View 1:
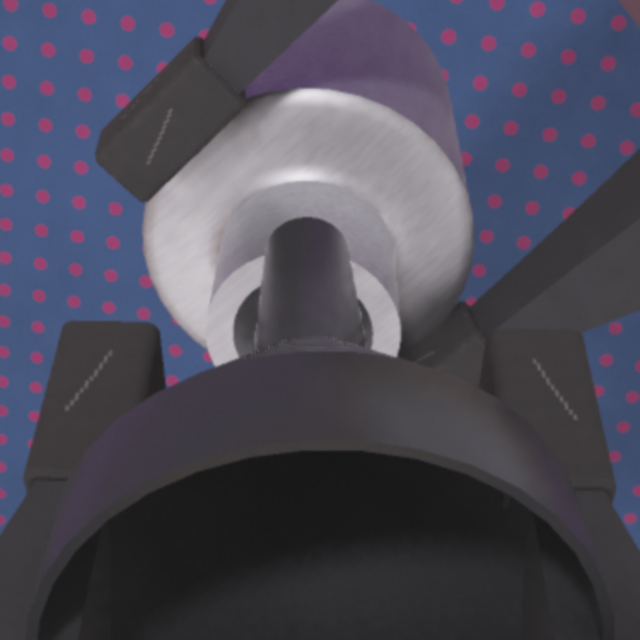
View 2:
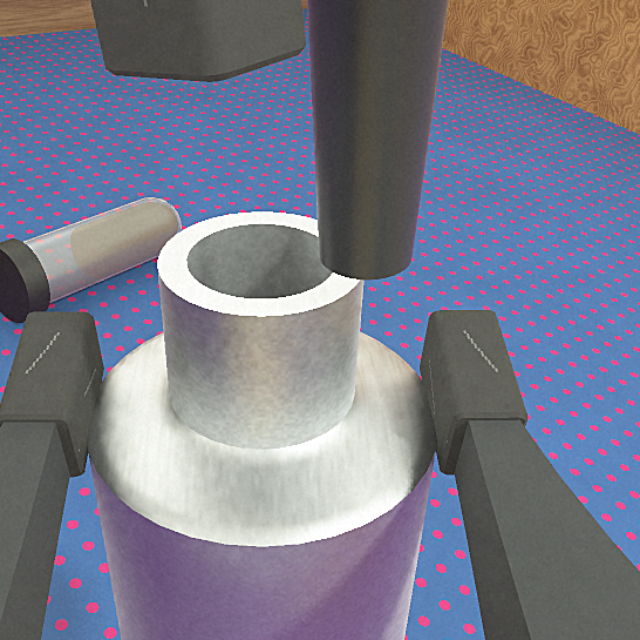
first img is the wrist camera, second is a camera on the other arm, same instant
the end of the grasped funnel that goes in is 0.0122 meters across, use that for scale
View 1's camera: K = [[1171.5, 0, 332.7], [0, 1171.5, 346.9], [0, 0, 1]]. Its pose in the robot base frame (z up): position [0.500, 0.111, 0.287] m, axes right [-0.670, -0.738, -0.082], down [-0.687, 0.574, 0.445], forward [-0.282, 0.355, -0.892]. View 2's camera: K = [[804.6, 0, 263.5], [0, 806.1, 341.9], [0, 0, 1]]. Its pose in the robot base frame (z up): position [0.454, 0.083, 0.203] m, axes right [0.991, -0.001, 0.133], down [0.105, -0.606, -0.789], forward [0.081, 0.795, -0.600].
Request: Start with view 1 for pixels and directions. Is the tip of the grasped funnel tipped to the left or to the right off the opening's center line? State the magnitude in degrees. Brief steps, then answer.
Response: Tip at (306, 254)
50 mm back along its center line: (317, 554)
If it were straight, that would be at (287, 553)
The difference has a component of 30.1 px to the right
At about 12.37 px/mm, that's 30.1 / 12.37 = 2.4 mm
Its rear end leans asin(2.4 / 50) = 3° that way, so its tip points to the left
Answer: left, 3°
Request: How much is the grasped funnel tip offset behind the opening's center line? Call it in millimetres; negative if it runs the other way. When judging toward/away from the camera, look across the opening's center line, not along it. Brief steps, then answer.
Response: View 1: tip at (306, 254), opening at (302, 335)
View 2: tip at (365, 254), opening at (261, 258)
Let g be the gap along the axis, d the offset away from view 1's camera, and s the offset to the right in view 1
s ≈ -0.1 mm
In view 1 it looks -9.5 mm out along the axis: 0.54 g + 0.84 d = -9.5
In view 2 it looks 0.4 mm out along the axis: 0.87 g + 0.36 d - 0.34 s = 0.4
Solving: g = 6.9 mm, d = -15.8 mm
Answer: -15.8
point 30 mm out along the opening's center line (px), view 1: (293, 486)
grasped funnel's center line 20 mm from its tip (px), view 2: (374, 63)
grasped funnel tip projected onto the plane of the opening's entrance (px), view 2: (360, 309)
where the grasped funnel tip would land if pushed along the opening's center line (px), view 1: (308, 226)
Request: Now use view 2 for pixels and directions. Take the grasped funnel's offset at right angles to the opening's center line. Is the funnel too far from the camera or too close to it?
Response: Too close to the camera, by 10.5 mm.
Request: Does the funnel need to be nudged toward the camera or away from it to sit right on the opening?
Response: Away from it
